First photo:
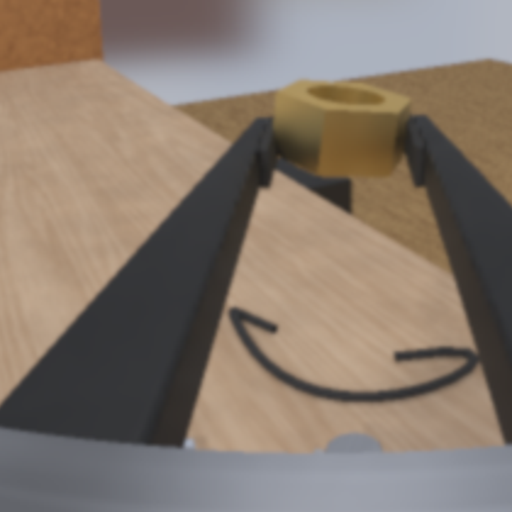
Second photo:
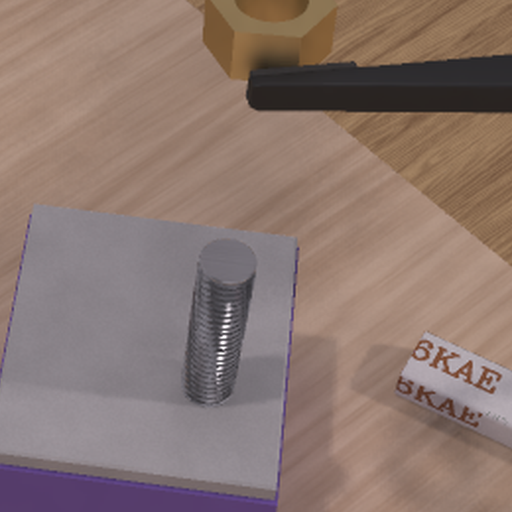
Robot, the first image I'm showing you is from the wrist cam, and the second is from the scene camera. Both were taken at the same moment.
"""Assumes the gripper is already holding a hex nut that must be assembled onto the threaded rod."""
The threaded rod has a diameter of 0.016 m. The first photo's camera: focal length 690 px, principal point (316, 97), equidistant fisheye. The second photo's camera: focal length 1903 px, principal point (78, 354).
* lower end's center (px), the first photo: (338, 156)
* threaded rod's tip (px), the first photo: (353, 450)
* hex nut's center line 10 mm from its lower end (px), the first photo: (344, 111)
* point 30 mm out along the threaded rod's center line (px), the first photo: (354, 361)
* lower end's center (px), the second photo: (266, 47)
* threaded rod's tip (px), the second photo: (228, 260)
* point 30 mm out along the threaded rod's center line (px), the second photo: (240, 186)
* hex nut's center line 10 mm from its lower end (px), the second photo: (270, 12)
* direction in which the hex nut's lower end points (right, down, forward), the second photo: [-0.01, 0.68, 0.73]
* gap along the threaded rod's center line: 82.8 mm
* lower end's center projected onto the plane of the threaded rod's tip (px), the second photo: (229, 269)
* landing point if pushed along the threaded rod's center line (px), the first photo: (341, 449)
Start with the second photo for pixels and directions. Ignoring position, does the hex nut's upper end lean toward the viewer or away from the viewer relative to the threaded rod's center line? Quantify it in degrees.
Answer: 7.0° away
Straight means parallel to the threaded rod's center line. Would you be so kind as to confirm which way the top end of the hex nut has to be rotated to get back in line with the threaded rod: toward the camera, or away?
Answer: Toward
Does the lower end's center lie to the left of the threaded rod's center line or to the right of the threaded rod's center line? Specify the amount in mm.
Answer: 0.6 mm right
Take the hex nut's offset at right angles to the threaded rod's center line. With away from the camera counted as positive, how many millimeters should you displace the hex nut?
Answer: 3.3 mm
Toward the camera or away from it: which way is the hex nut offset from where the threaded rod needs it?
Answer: Toward
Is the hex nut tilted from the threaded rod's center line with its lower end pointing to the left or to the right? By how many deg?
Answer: 2.9° right
